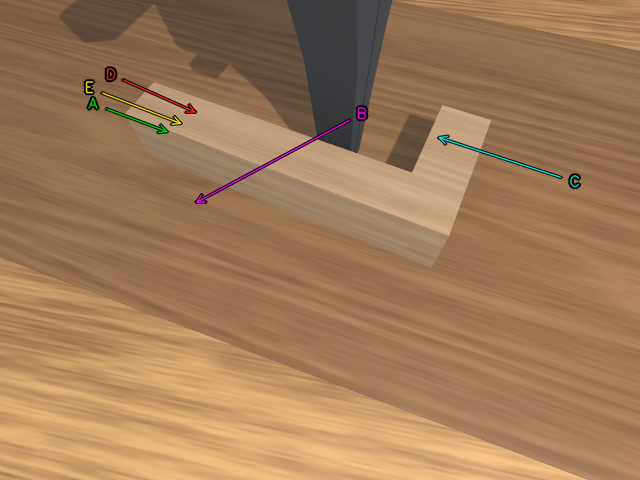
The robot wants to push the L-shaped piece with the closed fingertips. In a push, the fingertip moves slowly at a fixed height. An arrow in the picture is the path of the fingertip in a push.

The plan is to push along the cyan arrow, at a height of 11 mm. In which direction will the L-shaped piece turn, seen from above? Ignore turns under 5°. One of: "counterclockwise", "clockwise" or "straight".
counterclockwise
